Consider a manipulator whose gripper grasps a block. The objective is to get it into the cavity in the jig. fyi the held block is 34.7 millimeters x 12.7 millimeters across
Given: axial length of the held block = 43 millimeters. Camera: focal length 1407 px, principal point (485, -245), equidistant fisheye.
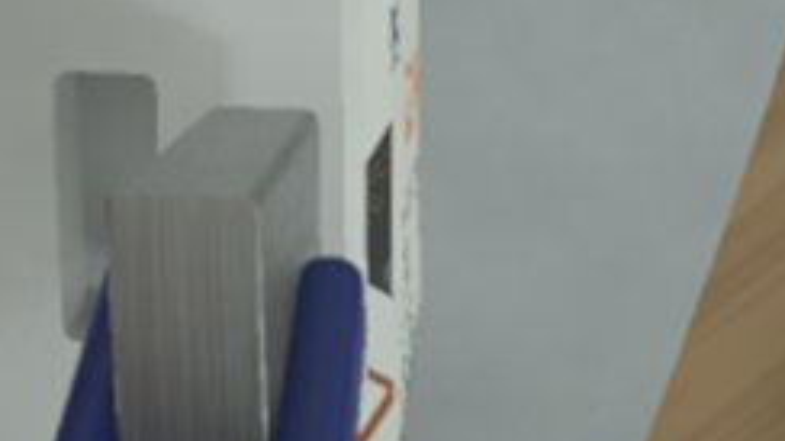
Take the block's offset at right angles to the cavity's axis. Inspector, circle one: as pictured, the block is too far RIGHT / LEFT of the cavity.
Right
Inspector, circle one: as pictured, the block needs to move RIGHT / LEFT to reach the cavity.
Left
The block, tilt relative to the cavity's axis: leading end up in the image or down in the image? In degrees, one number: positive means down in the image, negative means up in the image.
0
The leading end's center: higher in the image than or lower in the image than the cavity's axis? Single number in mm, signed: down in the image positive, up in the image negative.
0.5
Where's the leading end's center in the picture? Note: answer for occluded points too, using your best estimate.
(264, 258)
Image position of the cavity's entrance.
(107, 211)
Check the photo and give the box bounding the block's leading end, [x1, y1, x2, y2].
[204, 105, 324, 403]
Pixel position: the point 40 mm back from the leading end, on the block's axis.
(194, 383)
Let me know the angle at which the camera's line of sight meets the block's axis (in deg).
18°
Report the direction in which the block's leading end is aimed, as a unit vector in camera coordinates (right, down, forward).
[0.00, 0.08, 1.00]
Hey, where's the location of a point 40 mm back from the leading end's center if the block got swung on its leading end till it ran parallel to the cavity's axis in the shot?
(192, 382)
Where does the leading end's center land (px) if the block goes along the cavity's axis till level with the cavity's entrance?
(285, 223)
